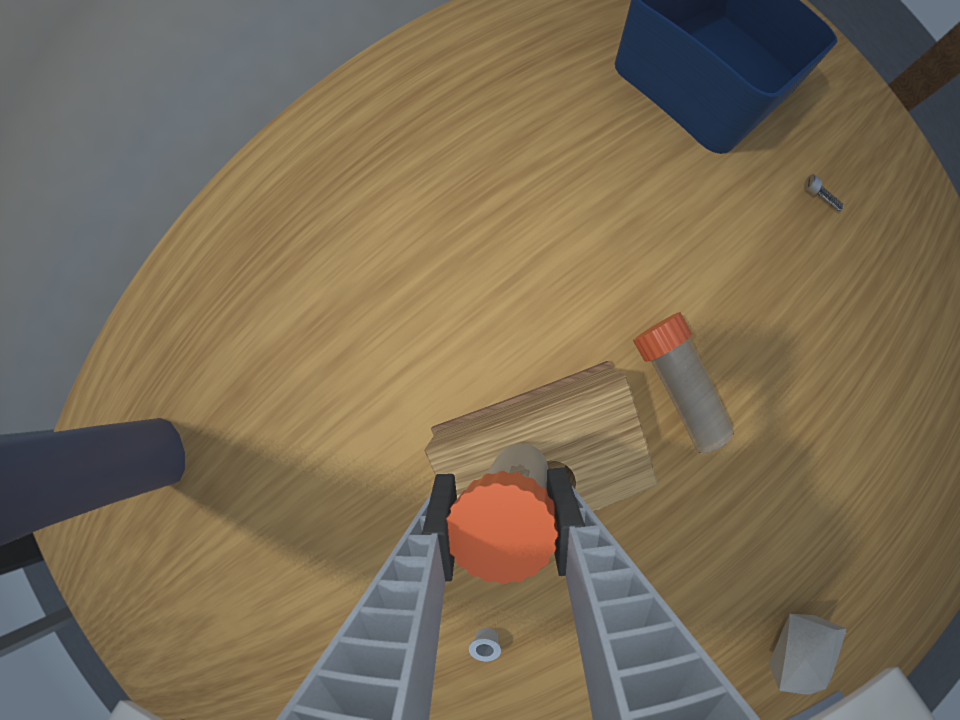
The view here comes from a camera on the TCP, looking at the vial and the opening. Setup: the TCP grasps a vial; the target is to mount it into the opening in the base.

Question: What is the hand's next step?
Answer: Swing the vial's rear end 5 degrees to the right and 7 degrees away from the viewer, pivoting on its tip. Move the vial 1.18 cm to the right and 1.33 cm away from the viewer. Then slide it straight in.
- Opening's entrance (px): (549, 485)
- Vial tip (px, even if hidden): (520, 469)
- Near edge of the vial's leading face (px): (516, 445)
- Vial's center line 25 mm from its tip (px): (516, 484)
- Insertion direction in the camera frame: [0.06, -0.08, 1.00]
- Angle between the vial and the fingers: 18 degrees
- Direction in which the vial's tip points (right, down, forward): [0.18, 0.02, 0.98]
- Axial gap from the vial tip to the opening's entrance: 0.47 cm
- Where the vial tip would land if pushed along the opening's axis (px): (520, 465)
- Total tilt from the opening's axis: 9 degrees
